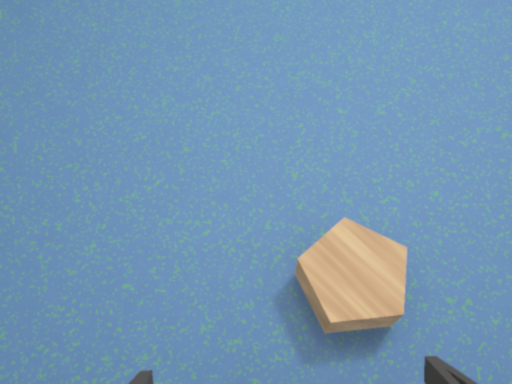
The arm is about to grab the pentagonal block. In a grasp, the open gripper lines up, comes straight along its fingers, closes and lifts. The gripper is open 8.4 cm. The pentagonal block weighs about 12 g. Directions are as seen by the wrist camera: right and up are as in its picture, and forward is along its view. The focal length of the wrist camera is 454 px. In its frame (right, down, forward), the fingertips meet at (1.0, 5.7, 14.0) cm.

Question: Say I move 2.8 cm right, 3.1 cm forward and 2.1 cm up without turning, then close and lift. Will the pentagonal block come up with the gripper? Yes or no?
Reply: Yes
